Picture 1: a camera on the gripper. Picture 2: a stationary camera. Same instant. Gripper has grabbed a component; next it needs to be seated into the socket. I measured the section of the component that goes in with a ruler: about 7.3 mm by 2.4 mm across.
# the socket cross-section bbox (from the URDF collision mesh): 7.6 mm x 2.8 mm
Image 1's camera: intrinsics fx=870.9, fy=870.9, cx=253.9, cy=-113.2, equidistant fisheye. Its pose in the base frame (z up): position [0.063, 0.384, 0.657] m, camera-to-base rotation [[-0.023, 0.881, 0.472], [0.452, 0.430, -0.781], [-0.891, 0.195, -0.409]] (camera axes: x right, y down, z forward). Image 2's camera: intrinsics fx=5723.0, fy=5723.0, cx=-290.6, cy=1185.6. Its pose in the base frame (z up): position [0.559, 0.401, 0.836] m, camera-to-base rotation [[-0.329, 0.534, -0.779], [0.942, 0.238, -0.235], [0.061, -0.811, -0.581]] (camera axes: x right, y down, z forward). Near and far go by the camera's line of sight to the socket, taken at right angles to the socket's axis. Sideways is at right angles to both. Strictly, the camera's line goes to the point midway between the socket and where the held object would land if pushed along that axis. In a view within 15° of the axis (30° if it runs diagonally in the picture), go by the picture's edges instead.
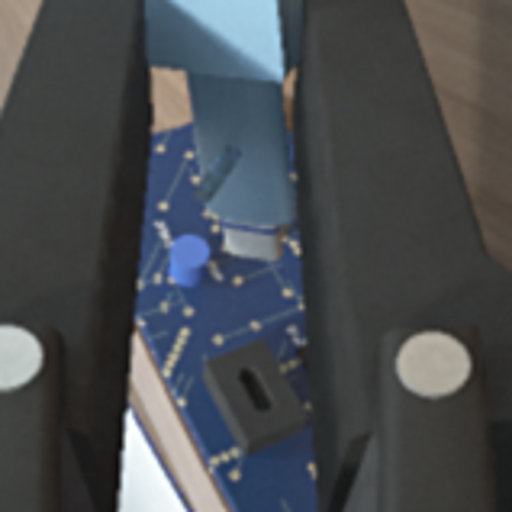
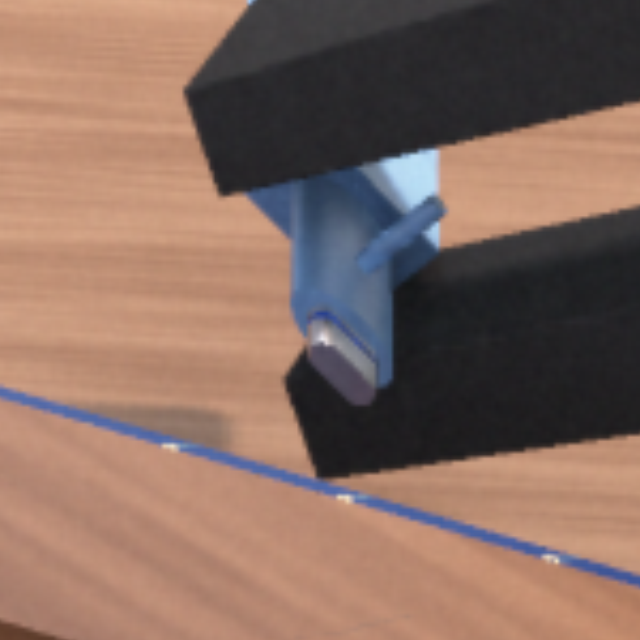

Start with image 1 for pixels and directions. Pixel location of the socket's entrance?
(256, 389)
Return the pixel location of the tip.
(255, 251)
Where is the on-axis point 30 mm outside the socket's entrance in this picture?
(280, 299)
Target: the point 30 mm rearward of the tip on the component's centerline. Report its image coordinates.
(227, 33)
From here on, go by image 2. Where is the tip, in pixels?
(341, 374)
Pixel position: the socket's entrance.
(292, 538)
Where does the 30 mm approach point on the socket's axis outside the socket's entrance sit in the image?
(438, 385)
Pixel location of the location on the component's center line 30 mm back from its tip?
(341, 207)
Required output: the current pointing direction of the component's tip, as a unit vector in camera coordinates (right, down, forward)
[-0.09, 0.58, -0.81]
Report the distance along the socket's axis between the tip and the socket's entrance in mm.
28.7 mm
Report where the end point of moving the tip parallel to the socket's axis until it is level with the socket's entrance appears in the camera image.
(198, 519)
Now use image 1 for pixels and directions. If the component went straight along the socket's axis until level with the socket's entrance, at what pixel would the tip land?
(237, 344)
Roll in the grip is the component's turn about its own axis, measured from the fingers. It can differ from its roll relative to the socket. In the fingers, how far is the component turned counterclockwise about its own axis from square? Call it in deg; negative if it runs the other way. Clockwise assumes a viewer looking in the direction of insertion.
-23
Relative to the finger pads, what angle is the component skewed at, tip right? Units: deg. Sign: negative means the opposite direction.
7
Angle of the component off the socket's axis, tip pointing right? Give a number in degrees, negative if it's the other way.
14
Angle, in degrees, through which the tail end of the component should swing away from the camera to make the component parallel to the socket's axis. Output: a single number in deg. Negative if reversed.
-18
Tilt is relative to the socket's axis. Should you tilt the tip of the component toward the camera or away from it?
away
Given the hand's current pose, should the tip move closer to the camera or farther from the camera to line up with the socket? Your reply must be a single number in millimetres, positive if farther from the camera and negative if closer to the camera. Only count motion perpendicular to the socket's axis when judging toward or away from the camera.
-6.6
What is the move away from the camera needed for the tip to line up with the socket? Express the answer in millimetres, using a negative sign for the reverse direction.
-6.6
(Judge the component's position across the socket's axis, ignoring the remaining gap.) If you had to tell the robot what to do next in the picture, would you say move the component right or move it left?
I'd say move it right.
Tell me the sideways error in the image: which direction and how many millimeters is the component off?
Left, 4.1 mm
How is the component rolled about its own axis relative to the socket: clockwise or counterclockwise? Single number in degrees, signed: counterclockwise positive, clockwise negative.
42
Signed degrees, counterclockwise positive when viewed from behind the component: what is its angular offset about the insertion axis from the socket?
+42
